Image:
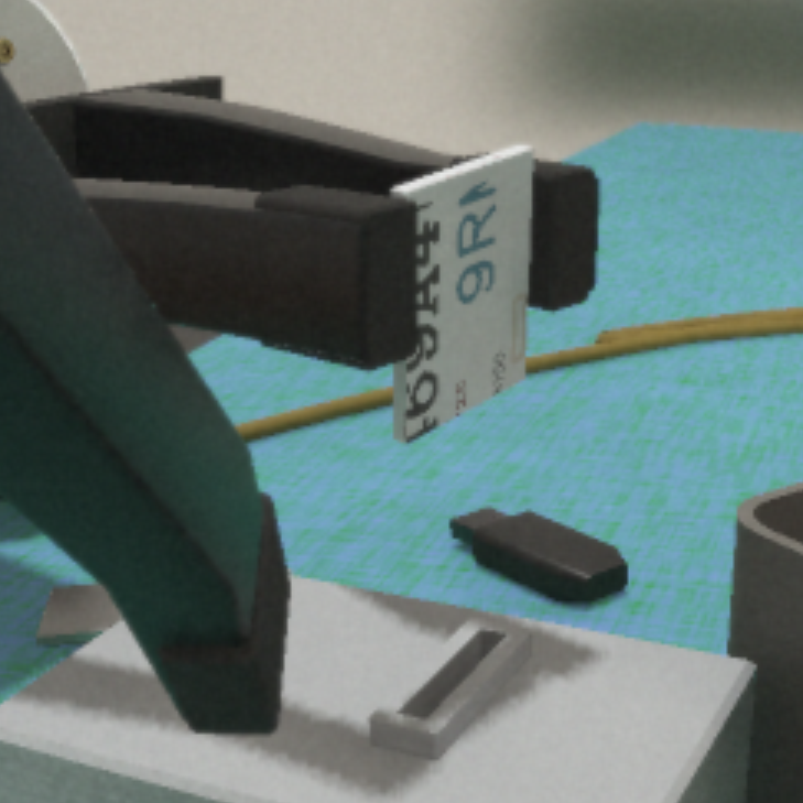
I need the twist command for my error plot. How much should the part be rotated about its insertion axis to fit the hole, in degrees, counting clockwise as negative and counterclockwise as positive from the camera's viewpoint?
13°

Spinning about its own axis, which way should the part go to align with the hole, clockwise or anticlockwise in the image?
It should go anticlockwise.

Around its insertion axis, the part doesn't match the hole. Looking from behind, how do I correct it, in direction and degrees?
Counter-clockwise by 13°

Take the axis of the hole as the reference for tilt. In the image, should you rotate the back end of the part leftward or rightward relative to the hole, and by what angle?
Leftward, 2°

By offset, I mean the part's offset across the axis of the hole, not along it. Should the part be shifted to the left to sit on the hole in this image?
Yes

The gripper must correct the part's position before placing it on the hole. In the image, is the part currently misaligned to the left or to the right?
To the right

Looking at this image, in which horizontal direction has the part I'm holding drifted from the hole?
To the right.

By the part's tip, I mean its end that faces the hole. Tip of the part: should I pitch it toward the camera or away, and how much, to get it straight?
Toward, 9°

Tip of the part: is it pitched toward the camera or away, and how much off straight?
Away, 9°

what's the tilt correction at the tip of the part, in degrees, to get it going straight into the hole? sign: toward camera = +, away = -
+9°

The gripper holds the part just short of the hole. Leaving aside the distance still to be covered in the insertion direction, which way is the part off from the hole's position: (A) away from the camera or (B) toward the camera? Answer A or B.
A
